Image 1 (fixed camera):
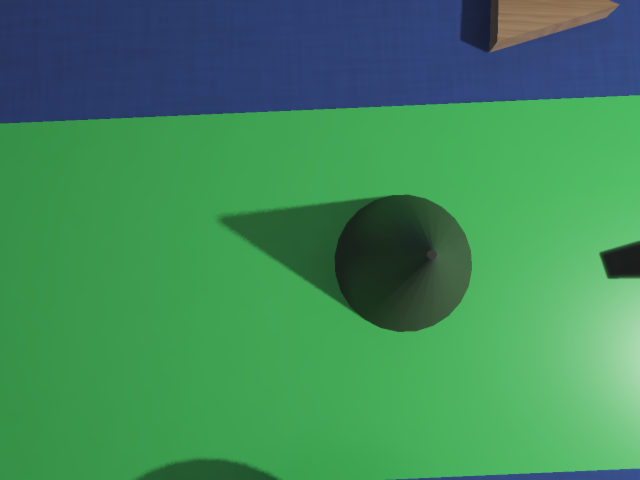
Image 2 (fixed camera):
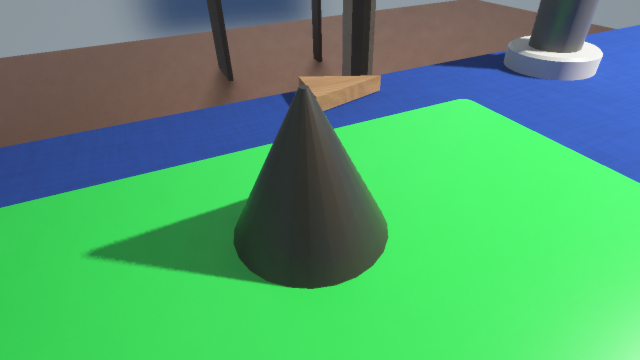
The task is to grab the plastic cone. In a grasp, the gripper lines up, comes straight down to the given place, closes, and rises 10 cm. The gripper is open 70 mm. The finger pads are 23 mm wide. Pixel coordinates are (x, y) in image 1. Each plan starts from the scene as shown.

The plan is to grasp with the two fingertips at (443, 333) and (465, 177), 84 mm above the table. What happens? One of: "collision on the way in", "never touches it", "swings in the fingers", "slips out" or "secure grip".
never touches it

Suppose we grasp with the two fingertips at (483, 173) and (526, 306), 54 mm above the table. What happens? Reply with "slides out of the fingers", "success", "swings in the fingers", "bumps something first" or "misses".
misses
